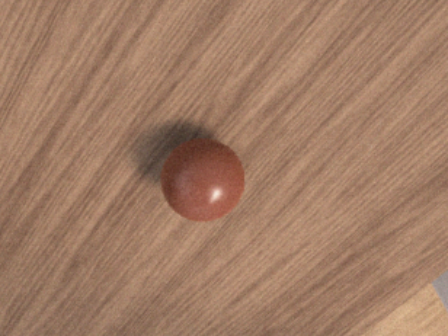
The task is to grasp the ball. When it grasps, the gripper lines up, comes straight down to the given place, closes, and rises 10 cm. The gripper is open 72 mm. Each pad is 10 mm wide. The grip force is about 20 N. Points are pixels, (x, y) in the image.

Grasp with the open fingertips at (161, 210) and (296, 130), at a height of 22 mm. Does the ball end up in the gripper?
Yes.
